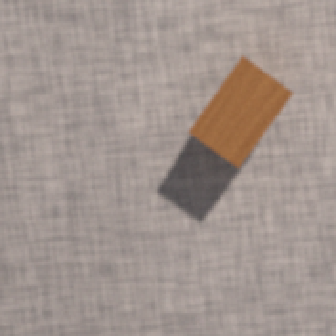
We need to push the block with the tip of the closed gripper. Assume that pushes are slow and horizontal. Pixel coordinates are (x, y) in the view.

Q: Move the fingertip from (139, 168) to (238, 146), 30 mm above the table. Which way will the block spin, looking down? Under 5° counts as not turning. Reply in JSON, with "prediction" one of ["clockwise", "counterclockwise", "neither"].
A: {"prediction": "counterclockwise"}
